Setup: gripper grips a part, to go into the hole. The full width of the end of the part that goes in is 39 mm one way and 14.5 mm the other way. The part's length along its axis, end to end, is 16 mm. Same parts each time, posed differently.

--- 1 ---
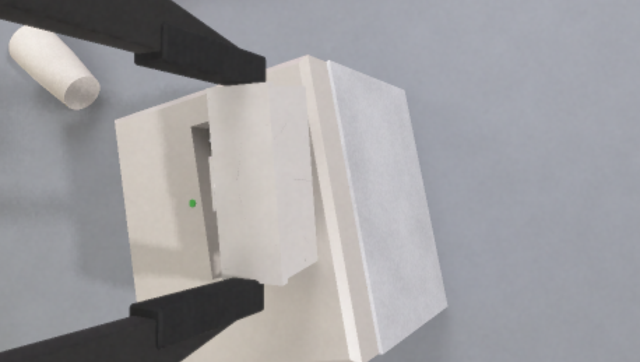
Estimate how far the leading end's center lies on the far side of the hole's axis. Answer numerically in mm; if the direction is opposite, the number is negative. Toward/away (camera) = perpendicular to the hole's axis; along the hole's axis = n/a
-19.1
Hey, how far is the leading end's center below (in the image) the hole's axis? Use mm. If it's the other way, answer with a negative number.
-5.0
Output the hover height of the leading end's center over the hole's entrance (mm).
2.9

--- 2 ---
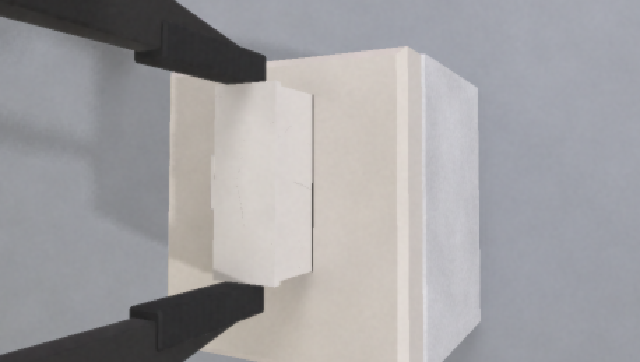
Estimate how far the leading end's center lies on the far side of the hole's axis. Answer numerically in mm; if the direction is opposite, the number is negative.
0.0
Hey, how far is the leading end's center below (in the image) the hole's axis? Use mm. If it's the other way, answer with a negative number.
0.0
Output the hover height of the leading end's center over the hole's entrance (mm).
0.2

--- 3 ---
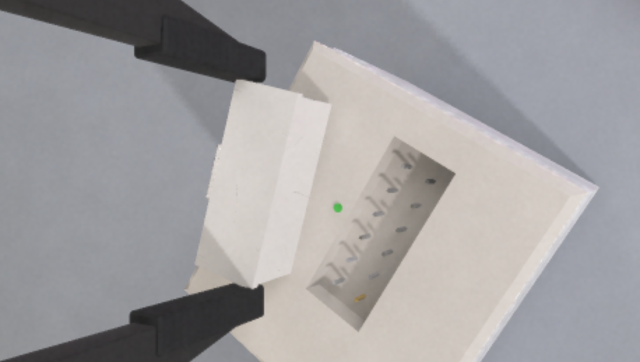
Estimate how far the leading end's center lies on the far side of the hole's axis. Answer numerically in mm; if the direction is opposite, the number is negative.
20.5
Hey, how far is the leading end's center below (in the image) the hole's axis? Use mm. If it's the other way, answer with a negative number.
-13.6
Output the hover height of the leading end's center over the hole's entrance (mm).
0.6

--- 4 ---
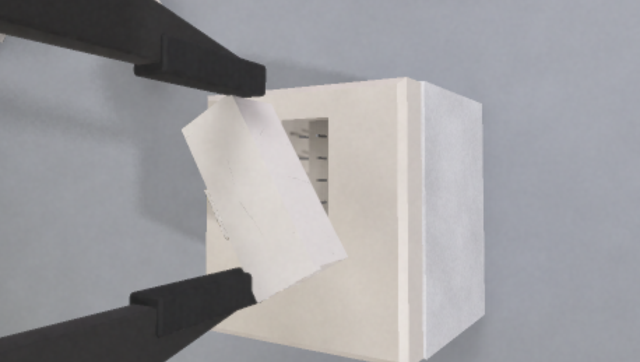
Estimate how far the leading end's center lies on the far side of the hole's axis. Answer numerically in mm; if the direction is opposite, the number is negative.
-8.3
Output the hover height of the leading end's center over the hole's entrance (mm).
22.0

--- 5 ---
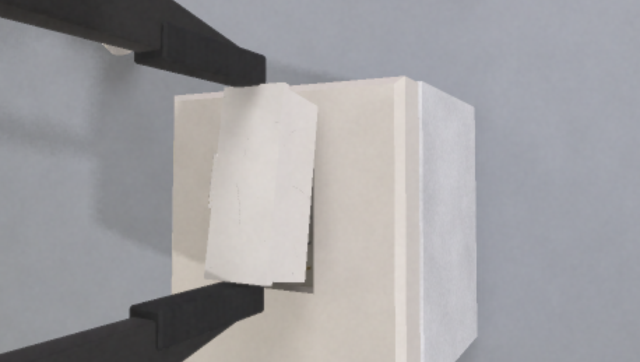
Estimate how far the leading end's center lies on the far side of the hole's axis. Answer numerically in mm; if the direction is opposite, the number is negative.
-2.0
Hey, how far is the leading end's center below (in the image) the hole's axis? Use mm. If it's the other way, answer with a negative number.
-3.3
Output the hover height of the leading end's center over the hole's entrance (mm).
3.7

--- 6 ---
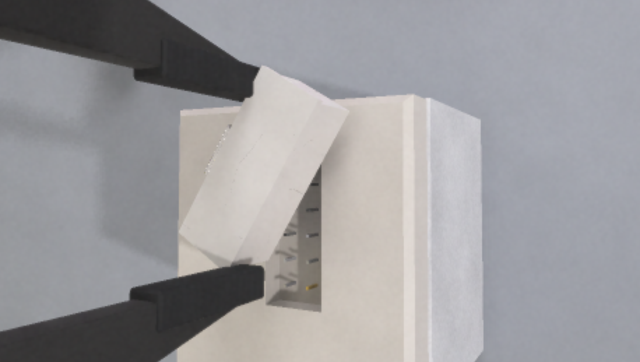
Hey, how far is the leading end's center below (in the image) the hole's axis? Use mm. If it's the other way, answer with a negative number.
-12.0
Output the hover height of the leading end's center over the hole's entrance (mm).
4.0
